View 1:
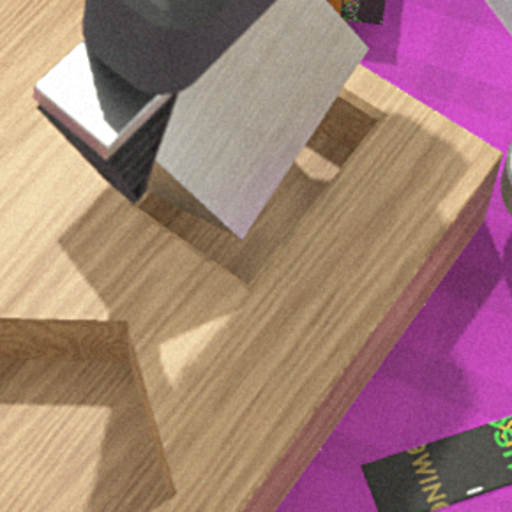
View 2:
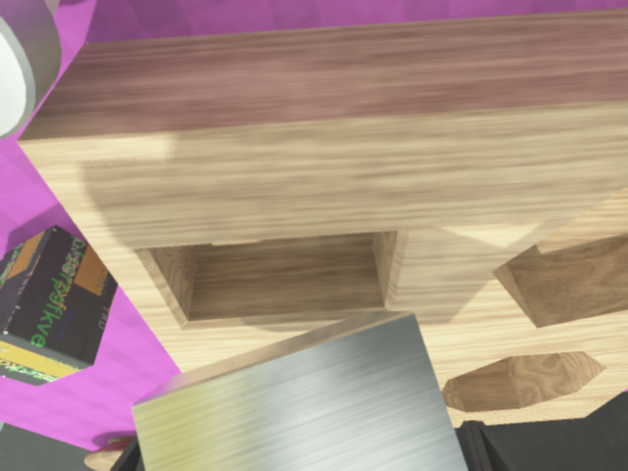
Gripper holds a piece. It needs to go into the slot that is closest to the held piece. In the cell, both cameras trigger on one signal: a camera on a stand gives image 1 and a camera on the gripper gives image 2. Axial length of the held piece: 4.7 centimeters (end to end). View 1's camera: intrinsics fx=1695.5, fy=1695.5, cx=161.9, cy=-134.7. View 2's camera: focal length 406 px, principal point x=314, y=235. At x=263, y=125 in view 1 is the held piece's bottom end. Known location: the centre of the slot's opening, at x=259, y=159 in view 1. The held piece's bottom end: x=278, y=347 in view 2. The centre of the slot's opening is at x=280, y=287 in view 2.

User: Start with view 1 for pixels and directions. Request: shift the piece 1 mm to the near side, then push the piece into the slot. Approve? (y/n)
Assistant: No. Tilt the piece's tail end 34° right and 6° to the near side, pivoting on its leading end. Twist it 2° counterclockwise, as seen from its tail end. Then make that move, and guide it straight in.
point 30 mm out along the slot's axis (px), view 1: x=263, y=100
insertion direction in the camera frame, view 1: [0.02, 0.63, 0.78]
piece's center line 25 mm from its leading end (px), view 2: x=309, y=454
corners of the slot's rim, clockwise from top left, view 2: x=145, y=253, x=400, y=235, x=385, y=312, x=187, y=327
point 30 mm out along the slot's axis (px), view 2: x=281, y=403
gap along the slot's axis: 17 mm
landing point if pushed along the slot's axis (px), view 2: x=278, y=287
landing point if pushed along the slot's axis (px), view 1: x=261, y=157
